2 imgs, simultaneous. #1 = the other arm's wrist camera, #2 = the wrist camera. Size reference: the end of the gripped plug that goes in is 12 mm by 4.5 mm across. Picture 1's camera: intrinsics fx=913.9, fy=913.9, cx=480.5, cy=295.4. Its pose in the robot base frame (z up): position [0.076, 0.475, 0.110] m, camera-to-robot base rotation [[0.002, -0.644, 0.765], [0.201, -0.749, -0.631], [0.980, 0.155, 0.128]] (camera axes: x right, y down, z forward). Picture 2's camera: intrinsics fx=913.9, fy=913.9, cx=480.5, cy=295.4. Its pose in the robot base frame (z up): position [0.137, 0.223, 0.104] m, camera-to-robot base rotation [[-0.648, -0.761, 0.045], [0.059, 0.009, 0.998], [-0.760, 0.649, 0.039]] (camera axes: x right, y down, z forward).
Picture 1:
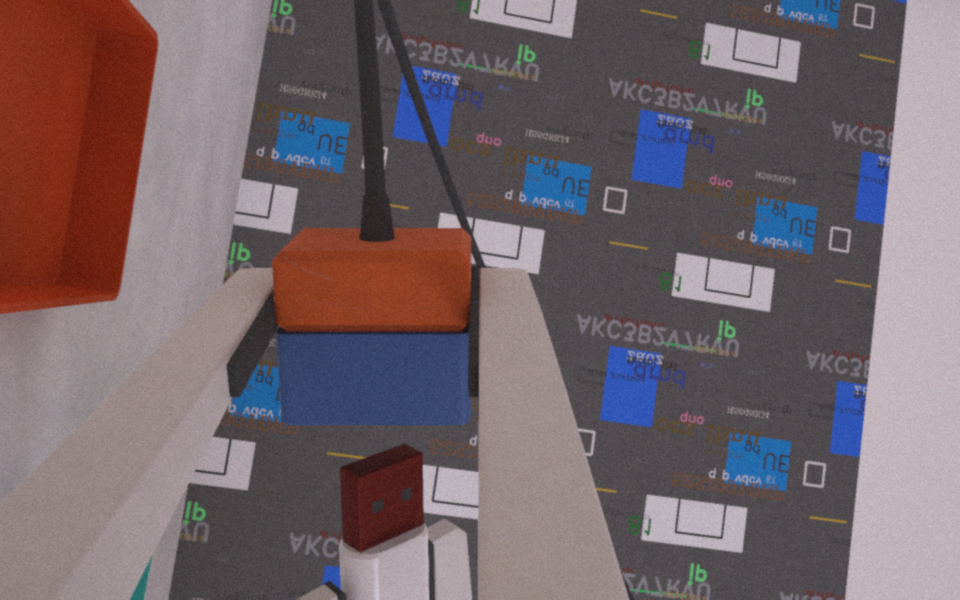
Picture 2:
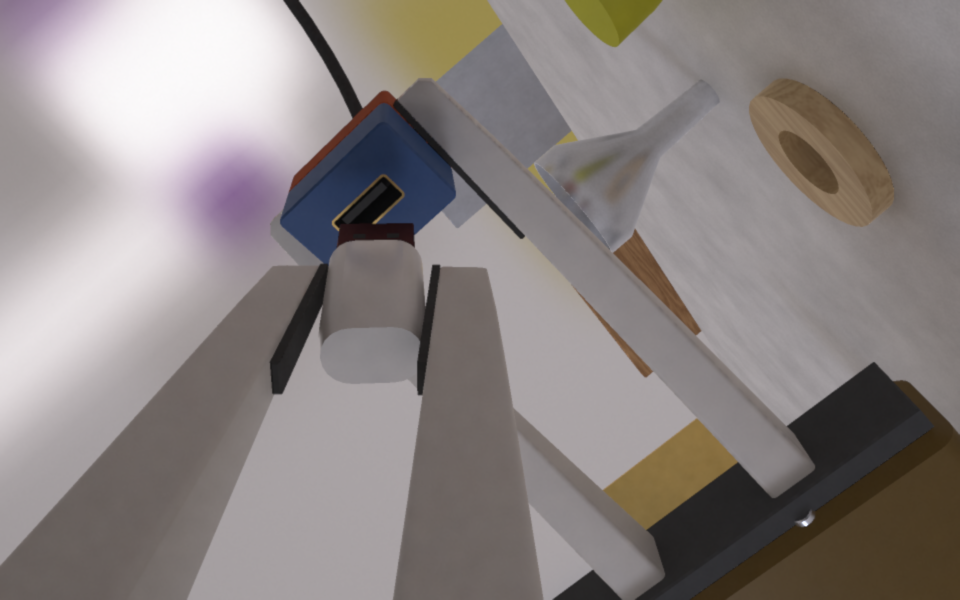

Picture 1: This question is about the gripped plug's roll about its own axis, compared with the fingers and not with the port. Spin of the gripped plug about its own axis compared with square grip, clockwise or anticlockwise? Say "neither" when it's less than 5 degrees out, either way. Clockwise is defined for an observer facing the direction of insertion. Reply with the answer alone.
neither

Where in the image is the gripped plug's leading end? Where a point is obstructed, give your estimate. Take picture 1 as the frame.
(381, 458)

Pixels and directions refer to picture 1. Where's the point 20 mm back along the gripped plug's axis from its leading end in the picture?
(385, 581)

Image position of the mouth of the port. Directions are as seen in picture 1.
(382, 401)

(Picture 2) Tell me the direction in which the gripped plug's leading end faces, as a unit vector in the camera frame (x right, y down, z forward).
[-0.09, -0.43, 0.90]

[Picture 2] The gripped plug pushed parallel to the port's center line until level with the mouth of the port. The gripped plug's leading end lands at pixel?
(378, 218)

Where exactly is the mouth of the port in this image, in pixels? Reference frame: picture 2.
(368, 208)

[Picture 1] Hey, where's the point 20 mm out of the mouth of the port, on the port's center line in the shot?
(385, 525)

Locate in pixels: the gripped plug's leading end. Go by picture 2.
(377, 235)

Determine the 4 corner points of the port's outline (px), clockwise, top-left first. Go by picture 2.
(333, 223), (383, 175), (403, 194), (353, 241)

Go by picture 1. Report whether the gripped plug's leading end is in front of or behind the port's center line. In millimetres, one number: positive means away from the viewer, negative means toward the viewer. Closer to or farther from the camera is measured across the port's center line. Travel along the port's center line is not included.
-2

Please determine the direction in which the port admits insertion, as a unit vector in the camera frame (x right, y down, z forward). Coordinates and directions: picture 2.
[-0.08, -0.44, 0.90]

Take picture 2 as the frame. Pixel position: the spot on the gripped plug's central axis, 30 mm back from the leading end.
(373, 319)

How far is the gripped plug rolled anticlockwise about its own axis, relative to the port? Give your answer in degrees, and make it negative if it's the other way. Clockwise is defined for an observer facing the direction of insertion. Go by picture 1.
-43.4

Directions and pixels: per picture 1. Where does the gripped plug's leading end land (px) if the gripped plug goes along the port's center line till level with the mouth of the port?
(380, 407)

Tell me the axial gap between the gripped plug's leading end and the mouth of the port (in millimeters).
8 mm

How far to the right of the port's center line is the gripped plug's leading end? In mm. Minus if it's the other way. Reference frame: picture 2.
2
